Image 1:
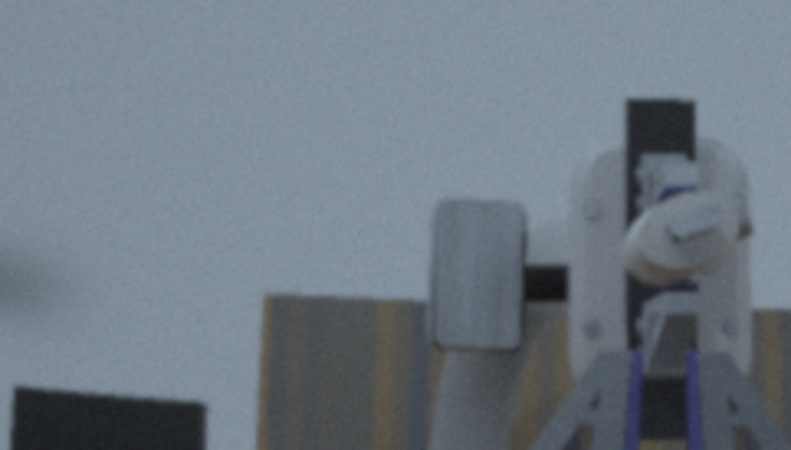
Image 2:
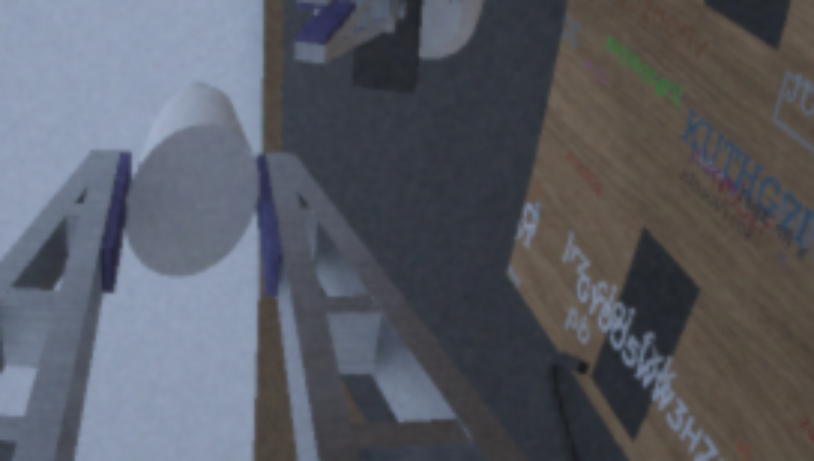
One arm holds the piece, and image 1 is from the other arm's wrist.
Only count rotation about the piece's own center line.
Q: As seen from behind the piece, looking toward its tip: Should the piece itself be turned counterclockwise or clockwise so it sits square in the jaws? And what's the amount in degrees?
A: Counterclockwise, 19°
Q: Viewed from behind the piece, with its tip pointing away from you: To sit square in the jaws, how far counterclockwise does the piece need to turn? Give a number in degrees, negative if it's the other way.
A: 19
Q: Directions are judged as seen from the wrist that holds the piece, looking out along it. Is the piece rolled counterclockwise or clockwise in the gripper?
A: Clockwise
